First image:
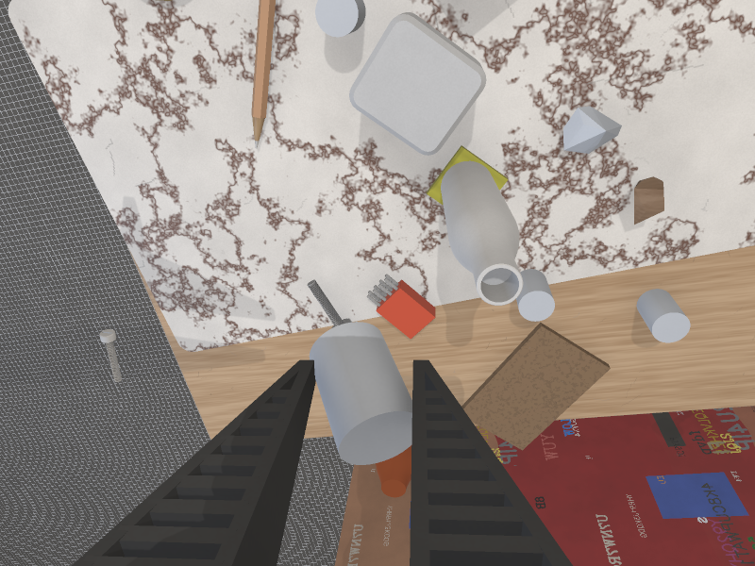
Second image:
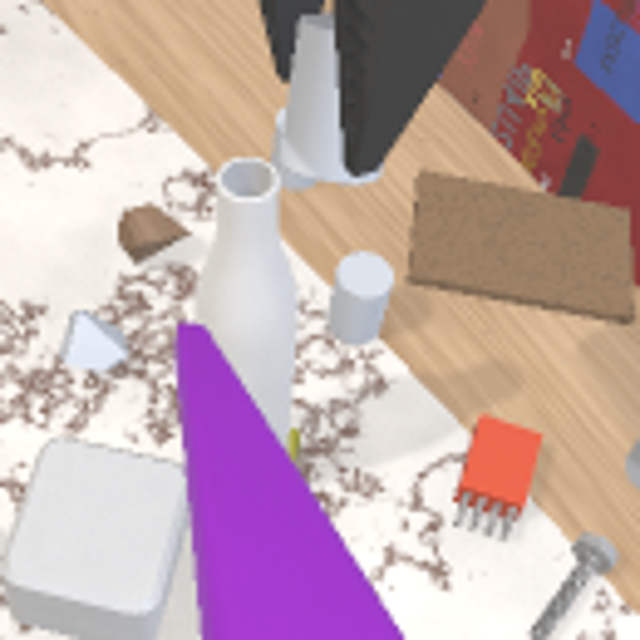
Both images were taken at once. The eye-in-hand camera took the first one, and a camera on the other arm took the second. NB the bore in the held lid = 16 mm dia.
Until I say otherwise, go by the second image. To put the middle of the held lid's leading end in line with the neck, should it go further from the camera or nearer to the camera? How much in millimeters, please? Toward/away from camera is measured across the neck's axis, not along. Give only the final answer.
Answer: 41 mm further
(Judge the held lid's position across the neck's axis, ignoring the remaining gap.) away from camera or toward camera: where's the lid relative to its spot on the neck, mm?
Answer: toward camera, 41 mm
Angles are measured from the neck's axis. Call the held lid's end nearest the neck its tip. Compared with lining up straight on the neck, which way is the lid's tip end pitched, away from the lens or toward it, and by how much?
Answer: Toward the lens, 28.3°
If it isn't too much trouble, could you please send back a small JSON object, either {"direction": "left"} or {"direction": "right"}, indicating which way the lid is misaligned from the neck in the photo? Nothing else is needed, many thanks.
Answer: {"direction": "right"}
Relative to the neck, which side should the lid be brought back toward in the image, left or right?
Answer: Left
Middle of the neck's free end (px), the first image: (499, 285)
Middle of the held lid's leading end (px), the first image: (346, 348)
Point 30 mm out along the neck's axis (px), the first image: (515, 331)
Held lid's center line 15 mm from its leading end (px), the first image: (365, 396)
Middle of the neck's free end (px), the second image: (247, 178)
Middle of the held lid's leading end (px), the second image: (329, 166)
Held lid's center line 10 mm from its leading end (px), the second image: (338, 114)
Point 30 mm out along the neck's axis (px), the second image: (248, 81)
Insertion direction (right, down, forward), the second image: [0.11, 0.62, 0.77]
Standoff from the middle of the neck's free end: 46 mm
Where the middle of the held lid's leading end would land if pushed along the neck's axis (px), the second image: (316, 322)
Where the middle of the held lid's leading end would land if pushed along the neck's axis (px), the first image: (363, 274)
